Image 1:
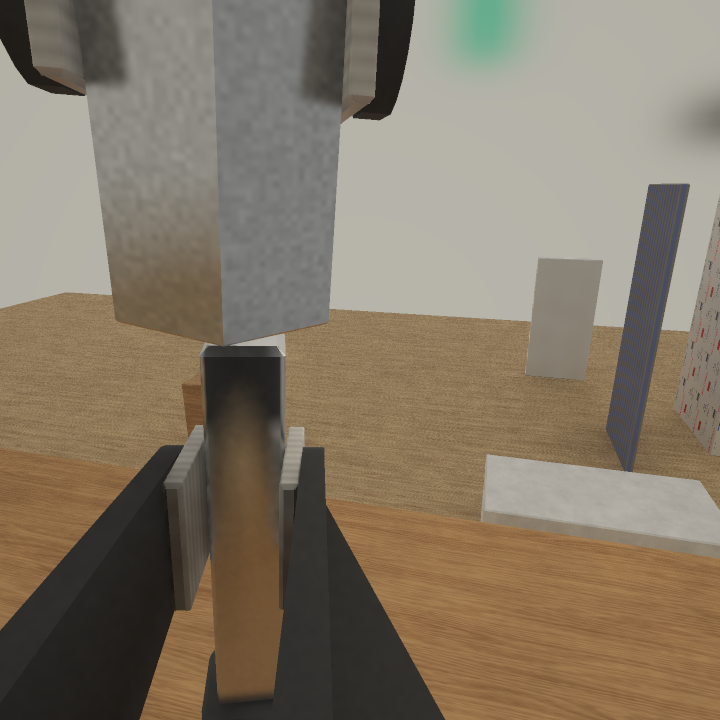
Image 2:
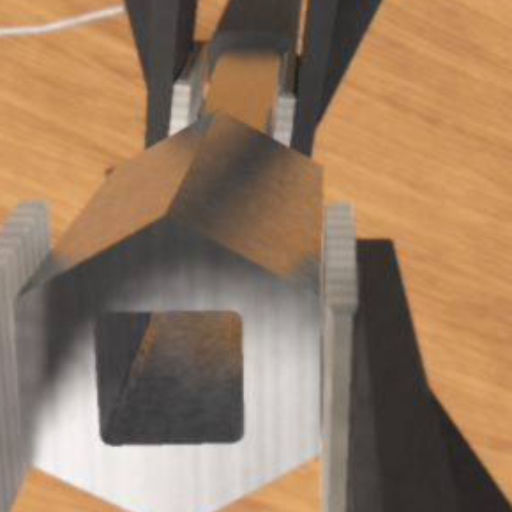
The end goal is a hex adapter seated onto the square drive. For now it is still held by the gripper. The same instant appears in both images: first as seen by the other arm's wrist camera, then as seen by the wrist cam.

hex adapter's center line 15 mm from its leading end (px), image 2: [199, 288]
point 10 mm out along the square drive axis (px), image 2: [200, 283]
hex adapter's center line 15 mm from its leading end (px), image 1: [225, 157]
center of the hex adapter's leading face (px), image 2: [221, 222]
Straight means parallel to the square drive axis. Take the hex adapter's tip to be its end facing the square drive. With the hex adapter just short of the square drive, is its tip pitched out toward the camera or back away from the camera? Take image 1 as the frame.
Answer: Back away from the camera
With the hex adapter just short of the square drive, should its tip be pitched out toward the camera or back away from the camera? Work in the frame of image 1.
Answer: Out toward the camera
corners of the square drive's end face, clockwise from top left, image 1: [214, 326], [278, 327], [278, 346], [206, 346]
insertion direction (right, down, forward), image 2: [-0.06, -0.28, 0.96]
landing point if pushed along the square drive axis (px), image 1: [230, 345]
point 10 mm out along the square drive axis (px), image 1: [243, 251]
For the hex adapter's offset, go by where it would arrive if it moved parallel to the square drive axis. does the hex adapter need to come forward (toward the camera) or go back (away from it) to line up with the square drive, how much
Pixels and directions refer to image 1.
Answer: back, 3.7 mm
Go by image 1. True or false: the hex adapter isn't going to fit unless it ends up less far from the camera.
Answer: False
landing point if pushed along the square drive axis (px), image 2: [226, 200]
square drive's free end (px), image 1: [245, 336]
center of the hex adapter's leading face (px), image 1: [229, 304]
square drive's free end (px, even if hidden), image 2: [212, 233]
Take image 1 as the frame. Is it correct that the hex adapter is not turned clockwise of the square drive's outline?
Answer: Yes
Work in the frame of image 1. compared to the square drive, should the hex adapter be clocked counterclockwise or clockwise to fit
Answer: clockwise
